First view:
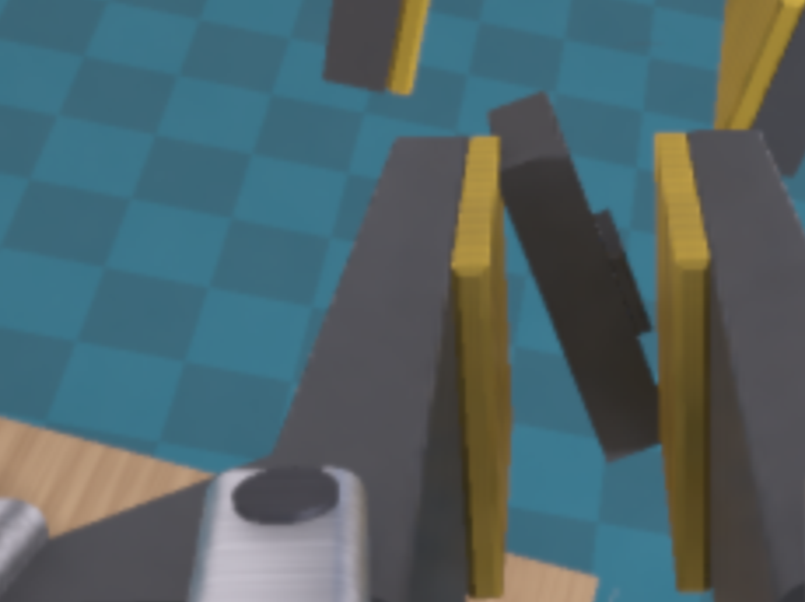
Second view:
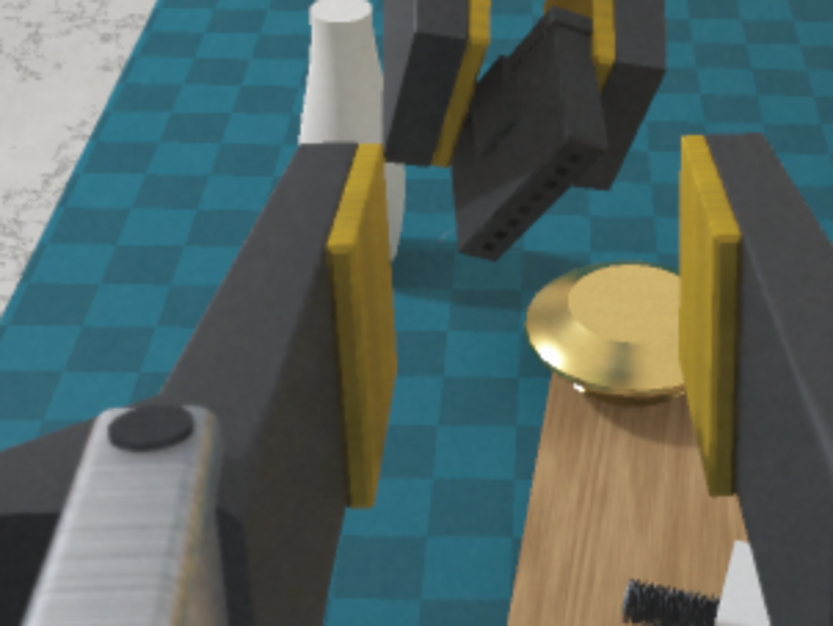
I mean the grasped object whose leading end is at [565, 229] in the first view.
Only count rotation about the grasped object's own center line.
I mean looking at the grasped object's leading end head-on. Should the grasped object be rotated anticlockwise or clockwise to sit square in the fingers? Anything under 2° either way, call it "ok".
anticlockwise

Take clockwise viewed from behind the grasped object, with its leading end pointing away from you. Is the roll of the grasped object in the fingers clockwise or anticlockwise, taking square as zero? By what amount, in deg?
anticlockwise, 18°

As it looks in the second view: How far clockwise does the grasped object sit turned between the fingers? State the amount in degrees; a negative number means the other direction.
18
